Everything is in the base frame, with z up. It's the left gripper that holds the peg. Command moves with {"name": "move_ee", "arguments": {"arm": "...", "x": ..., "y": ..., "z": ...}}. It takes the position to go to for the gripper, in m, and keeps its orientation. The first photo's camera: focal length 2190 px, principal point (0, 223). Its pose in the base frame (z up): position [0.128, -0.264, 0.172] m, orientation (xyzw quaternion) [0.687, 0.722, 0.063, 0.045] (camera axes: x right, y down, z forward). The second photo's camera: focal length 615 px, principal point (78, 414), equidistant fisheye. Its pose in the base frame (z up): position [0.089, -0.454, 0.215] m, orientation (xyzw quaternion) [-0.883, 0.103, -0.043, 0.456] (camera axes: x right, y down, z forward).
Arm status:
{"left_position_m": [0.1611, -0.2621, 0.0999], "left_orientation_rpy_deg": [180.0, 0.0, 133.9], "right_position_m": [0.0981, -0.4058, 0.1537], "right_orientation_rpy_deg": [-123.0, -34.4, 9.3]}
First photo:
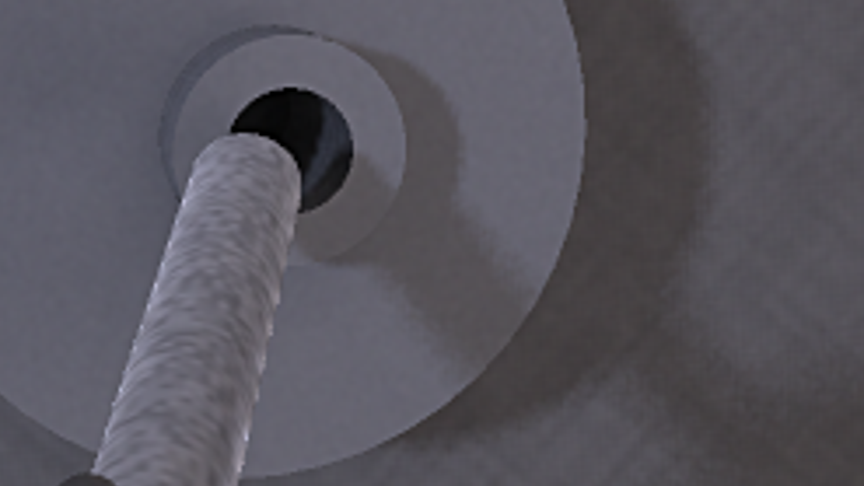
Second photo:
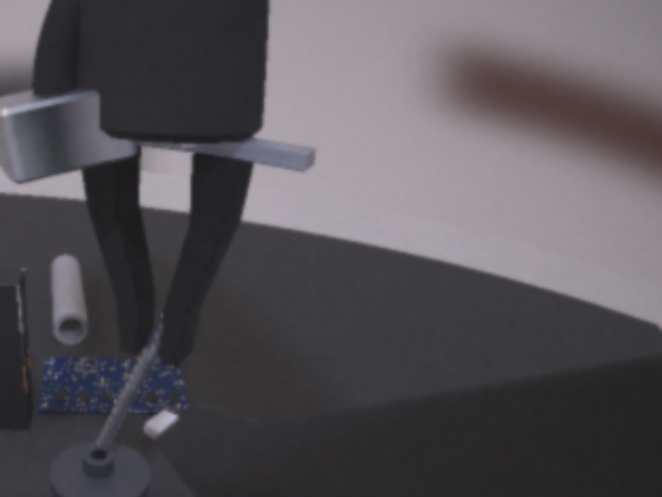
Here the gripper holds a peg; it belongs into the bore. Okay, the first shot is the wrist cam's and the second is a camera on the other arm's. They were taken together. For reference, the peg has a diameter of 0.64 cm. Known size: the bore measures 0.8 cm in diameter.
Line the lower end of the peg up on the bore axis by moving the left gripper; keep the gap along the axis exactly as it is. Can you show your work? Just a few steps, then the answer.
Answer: Now at [0.1611, -0.2621, 0.0999]
Move by [-0.0008, 0.0038, 0.0000]
x: 0.1611 - 0.0008 = 0.1603
y: -0.2621 + 0.0038 = -0.2583
z: 0.0999 + 0.0000 = 0.0999
So: {"name": "move_ee", "arguments": {"arm": "left", "x": 0.1603, "y": -0.2583, "z": 0.0999}}

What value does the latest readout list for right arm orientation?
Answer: [-123.0, -34.4, 9.3]
